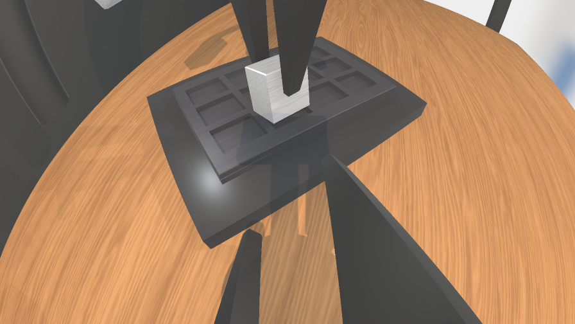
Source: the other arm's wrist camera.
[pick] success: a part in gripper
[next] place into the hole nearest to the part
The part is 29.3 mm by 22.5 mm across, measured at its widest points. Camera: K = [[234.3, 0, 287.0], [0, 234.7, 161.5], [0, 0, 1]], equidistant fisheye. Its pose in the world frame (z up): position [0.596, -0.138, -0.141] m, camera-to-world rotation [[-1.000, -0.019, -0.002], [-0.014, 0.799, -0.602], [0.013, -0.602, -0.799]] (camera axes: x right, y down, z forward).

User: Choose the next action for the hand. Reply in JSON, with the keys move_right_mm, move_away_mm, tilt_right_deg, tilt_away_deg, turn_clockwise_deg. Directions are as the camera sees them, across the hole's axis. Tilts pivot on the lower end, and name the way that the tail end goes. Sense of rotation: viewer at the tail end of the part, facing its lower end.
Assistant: {"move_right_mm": 2.2, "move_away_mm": 1.1, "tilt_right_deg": 6, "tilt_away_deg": -9, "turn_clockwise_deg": 5}
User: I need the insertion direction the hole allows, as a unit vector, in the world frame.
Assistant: [0.00, 0.00, -1.00]
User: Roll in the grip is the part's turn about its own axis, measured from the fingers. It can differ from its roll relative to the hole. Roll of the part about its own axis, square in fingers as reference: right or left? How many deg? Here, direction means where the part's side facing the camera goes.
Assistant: 0 degrees
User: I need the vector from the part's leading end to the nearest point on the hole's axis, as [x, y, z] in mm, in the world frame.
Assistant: [-2.2, -1.1, 0.0]
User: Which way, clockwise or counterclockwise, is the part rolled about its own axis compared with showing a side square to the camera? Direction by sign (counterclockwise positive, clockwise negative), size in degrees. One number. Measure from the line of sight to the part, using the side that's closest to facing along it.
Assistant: 34
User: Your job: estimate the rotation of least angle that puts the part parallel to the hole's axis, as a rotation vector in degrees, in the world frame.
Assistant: [-9, -6, 0]
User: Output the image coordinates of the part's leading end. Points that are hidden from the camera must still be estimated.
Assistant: [281, 108]
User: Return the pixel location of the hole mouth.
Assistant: [284, 110]
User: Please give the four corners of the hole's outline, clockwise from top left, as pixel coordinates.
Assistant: [256, 109], [293, 94], [313, 111], [275, 129]
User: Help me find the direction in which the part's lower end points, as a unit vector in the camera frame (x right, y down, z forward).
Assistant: [0.10, 0.71, 0.69]
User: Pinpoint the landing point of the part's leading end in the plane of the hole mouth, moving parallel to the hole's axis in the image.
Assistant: [281, 111]
